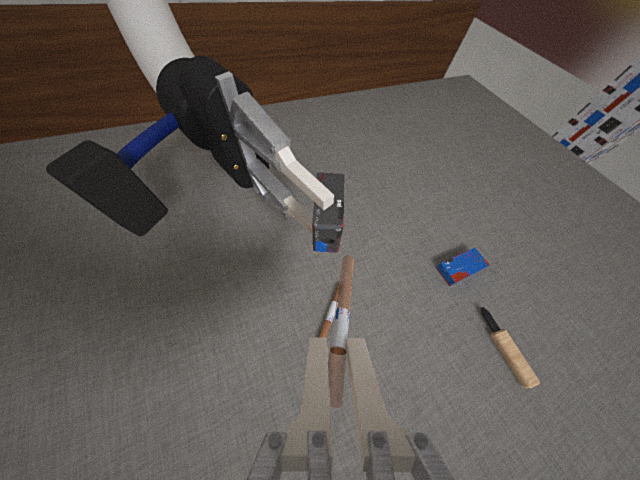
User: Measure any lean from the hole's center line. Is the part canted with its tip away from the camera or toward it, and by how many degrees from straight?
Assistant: Tip away from the camera, 24°

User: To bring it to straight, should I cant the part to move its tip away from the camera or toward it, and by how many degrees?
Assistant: Tip toward the camera, 24°

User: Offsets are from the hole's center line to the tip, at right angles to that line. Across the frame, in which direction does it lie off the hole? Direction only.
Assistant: right

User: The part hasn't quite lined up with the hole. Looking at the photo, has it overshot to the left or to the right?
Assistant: It has overshot to the right.

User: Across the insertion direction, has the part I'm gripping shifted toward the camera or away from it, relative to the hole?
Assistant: It has shifted away from the camera.

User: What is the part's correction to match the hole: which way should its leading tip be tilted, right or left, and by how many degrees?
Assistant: Left, 5 degrees
